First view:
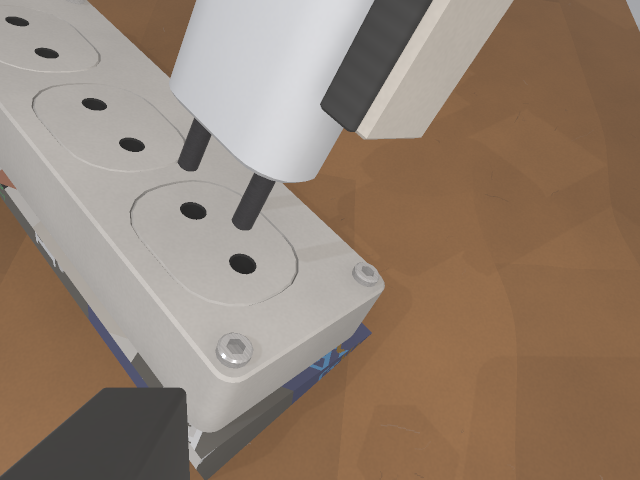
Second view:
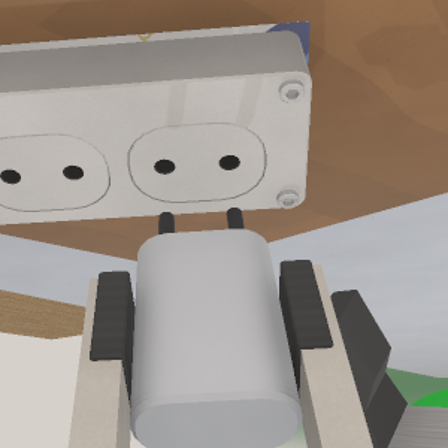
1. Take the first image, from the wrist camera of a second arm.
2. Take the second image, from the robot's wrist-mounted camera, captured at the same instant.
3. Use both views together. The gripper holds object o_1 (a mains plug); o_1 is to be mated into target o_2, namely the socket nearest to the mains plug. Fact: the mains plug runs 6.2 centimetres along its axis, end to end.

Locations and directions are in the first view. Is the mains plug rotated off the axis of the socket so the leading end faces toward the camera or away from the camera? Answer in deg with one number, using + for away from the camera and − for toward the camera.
-5
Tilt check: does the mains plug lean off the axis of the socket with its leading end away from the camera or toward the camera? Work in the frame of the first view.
toward
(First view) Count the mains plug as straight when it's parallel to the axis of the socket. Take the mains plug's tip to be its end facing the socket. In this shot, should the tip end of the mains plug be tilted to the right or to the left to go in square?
It should be tilted to the right.
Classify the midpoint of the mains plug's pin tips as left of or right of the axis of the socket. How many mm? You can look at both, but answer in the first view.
3.5 mm left
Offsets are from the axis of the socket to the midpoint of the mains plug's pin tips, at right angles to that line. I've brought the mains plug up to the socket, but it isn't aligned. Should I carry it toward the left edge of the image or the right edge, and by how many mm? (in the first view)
The right edge, 3.5 mm
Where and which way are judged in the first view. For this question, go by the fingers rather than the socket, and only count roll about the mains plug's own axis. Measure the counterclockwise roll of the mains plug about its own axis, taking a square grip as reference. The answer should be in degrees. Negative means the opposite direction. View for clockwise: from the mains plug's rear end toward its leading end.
0
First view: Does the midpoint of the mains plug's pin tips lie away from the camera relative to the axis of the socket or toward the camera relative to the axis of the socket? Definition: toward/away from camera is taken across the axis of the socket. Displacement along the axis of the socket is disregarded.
toward
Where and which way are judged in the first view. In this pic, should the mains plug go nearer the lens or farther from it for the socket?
Farther
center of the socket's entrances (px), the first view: [217, 236]
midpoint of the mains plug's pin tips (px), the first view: [213, 194]
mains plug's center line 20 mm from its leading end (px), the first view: [250, 110]
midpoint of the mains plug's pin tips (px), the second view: [200, 214]
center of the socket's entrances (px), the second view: [196, 164]
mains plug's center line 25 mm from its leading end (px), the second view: [205, 283]
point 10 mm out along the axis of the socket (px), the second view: [198, 190]
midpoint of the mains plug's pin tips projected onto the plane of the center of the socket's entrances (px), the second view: [198, 177]
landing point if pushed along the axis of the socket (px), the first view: [198, 243]
